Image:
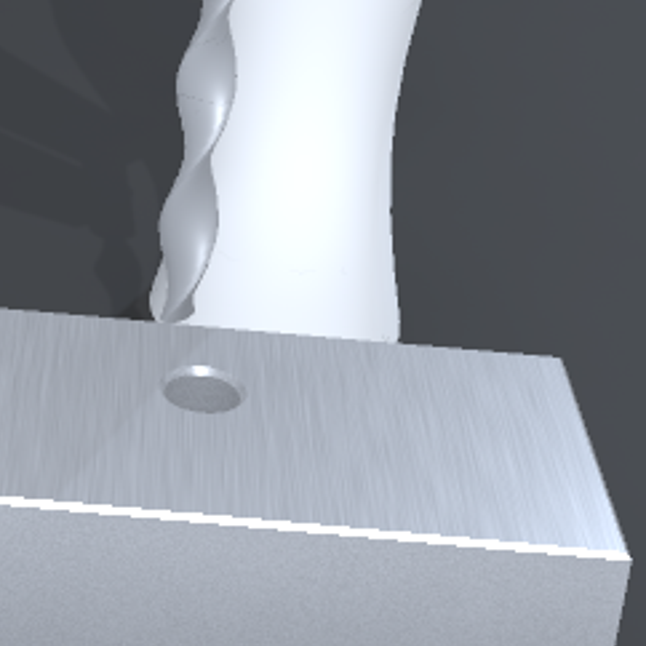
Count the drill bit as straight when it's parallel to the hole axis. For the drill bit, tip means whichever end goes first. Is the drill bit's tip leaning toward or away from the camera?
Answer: It's leaning toward the camera.
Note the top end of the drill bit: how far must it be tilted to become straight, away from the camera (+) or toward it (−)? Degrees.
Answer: -6°
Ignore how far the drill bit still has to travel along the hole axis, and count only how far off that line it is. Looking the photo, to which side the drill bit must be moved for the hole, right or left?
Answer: Right
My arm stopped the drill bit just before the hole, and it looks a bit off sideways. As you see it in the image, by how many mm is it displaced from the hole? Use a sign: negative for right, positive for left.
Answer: +5 mm
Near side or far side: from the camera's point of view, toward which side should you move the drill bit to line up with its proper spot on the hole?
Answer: Near side
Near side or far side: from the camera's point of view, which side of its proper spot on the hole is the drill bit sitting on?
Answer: Far side
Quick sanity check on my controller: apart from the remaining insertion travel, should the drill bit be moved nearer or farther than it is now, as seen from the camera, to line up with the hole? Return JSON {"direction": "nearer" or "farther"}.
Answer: {"direction": "nearer"}
